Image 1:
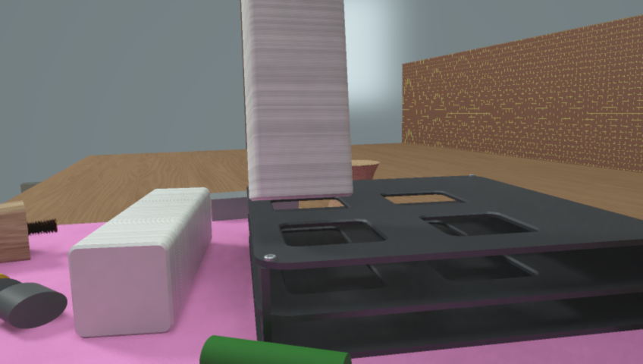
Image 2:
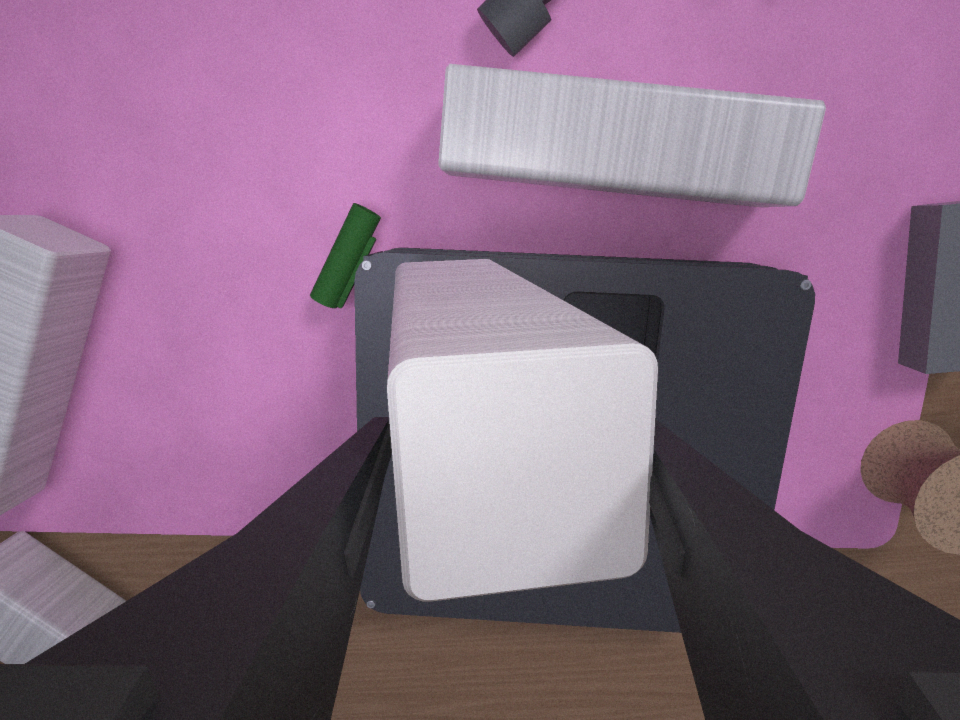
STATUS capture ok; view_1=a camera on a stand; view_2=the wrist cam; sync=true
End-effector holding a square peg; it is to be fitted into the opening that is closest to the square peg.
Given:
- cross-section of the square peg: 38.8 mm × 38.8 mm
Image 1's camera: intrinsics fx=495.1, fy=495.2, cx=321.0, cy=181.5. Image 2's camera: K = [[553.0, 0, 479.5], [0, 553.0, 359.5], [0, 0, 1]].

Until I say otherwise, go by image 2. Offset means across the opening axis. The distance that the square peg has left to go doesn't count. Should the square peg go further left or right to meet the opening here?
left

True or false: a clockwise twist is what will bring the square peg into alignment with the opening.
True

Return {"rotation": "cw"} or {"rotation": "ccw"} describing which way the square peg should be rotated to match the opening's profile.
{"rotation": "cw"}

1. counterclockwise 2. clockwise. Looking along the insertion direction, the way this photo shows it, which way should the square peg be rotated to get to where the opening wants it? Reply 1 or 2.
2

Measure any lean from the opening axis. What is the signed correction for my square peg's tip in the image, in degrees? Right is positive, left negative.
10°

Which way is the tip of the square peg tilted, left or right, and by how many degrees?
Left, 10 degrees

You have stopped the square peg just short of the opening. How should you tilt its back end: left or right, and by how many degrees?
Left, 10°

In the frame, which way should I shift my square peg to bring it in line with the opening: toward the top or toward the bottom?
bottom

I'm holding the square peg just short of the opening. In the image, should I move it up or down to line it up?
down
